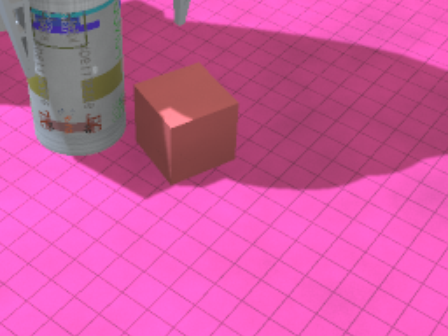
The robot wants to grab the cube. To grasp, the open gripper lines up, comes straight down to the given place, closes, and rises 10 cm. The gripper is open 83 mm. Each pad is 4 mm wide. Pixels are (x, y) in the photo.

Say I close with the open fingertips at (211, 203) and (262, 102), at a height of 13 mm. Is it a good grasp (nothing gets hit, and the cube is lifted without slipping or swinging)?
No
